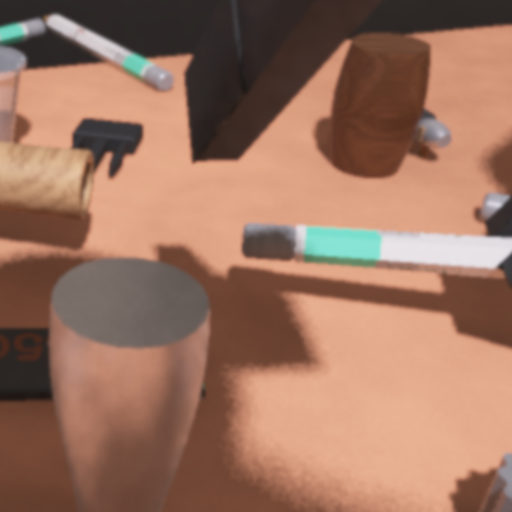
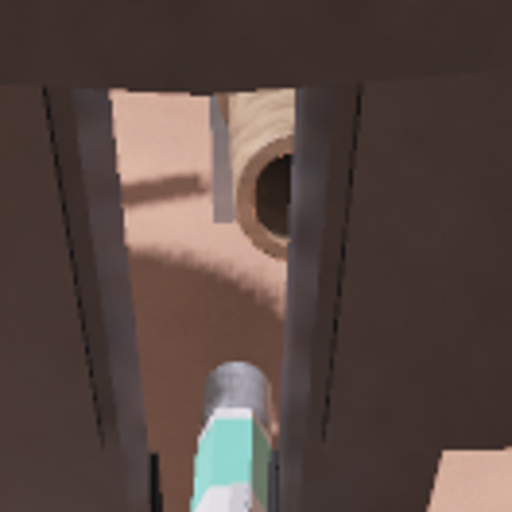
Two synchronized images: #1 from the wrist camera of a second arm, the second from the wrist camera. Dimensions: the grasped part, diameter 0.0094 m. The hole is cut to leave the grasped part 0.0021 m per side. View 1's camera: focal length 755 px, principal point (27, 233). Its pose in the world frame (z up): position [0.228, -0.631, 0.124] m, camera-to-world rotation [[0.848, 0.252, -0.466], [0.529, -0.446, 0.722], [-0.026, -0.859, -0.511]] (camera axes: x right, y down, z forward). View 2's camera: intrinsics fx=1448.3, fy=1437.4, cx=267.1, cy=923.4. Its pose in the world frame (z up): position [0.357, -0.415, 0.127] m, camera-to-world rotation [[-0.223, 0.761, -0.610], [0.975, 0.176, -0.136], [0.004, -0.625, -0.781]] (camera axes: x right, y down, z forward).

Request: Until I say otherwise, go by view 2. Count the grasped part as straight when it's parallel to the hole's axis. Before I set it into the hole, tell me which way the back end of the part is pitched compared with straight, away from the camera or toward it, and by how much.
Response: Toward the camera by 5.7°
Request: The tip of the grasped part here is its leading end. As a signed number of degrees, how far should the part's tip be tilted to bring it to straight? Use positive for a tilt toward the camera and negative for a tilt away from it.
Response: +5.7°
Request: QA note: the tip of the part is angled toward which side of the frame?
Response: Right
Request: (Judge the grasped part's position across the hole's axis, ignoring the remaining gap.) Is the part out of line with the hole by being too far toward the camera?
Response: No
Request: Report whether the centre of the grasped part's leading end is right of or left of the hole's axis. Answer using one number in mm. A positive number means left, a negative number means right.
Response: +11.0
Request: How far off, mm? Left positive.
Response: 11.0 mm
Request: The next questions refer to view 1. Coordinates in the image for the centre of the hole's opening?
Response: (87, 185)
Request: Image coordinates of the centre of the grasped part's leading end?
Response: (243, 240)
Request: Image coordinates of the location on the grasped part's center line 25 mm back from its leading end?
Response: (346, 247)
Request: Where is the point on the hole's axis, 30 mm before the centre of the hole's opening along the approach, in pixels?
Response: (193, 197)
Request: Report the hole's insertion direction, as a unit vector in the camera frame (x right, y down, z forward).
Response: [-0.96, -0.13, 0.26]
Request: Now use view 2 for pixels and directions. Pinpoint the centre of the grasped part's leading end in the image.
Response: (237, 392)
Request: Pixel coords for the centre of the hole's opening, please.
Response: (298, 199)
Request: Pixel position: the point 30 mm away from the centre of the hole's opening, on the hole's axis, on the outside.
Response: (310, 299)
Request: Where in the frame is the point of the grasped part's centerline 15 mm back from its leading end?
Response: (234, 446)
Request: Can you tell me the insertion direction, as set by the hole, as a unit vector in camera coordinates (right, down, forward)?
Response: [-0.04, -0.78, 0.62]
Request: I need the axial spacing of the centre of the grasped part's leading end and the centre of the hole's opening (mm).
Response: 44.4
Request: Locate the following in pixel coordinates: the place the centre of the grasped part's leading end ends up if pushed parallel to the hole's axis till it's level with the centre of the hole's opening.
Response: (229, 235)
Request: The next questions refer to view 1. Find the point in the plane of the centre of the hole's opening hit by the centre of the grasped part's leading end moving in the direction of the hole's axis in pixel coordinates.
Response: (78, 219)
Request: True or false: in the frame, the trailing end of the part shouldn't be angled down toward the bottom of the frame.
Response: False
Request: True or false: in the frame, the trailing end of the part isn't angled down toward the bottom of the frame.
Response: True
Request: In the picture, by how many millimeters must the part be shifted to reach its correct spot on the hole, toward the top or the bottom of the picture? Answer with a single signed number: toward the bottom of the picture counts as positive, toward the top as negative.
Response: -9.8 mm
